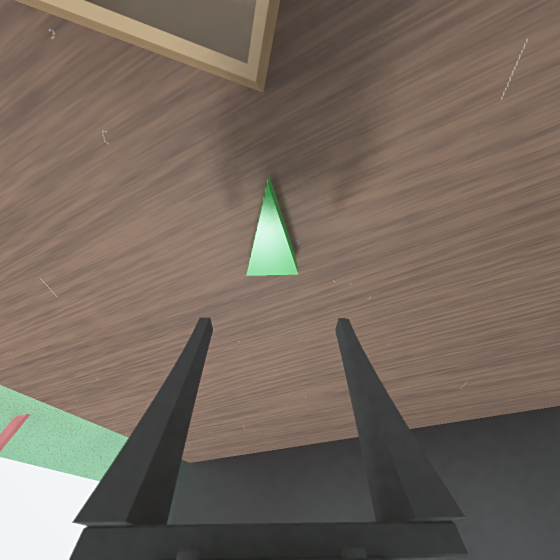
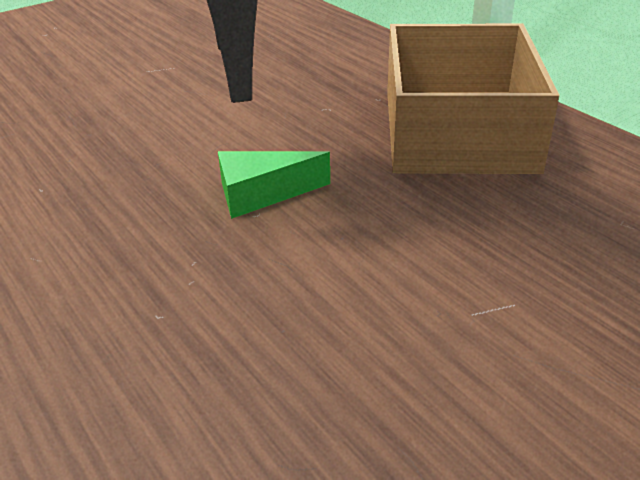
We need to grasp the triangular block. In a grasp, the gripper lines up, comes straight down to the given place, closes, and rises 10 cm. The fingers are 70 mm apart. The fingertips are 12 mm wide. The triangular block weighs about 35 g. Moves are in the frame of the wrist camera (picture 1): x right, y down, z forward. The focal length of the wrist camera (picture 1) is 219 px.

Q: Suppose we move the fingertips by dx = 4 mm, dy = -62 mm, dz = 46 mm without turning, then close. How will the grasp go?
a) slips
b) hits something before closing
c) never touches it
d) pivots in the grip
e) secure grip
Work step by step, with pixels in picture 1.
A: Open fingertips: (235, 230) and (326, 231)
Their height above the table: 16 mm
Way in: clear.
The fingers overlap it by 10 mm from their tips.
Width at the pads: 24 mm
Once gripped, the pads press on it about 15° from head-on.
Weight: about 35 g
Center of mass: (271, 242), 11 mm horizontally from the middle of where it's gripped
The pads can hold that.
Answer: e

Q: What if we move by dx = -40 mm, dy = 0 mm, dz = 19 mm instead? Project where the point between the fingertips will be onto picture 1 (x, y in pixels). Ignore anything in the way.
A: (213, 317)

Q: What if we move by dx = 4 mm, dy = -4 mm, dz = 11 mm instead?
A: (281, 313)
